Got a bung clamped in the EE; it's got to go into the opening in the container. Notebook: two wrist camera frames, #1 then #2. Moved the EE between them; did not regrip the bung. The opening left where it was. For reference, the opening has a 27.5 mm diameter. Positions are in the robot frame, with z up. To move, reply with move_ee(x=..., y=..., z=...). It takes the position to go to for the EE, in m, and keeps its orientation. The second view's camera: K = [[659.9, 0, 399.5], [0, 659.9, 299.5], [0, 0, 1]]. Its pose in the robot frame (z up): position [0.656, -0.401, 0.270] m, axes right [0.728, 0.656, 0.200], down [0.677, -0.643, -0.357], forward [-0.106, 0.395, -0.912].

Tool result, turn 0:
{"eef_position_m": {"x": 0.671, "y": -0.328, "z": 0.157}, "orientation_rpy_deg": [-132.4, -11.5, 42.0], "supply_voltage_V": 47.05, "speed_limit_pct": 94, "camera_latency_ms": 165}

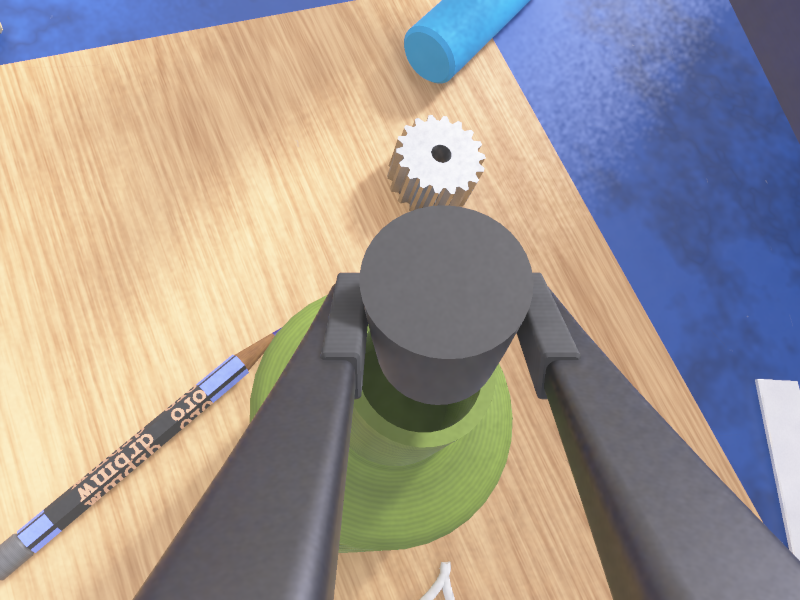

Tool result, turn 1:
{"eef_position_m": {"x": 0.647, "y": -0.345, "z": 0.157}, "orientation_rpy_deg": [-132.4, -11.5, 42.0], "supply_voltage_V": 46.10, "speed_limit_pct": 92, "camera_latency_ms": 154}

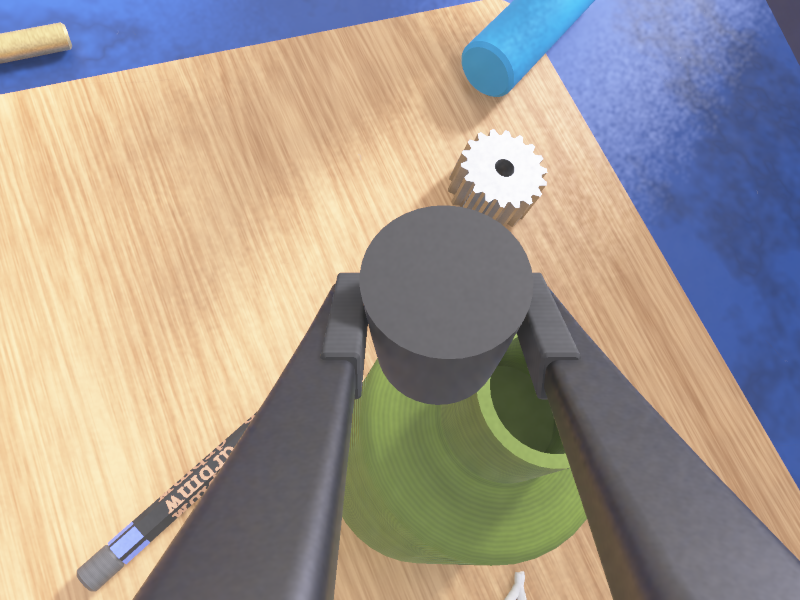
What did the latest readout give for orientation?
[-132.4, -11.5, 42.0]
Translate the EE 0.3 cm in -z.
move_ee(x=0.647, y=-0.345, z=0.154)
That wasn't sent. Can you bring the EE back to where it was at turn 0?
move_ee(x=0.671, y=-0.328, z=0.157)
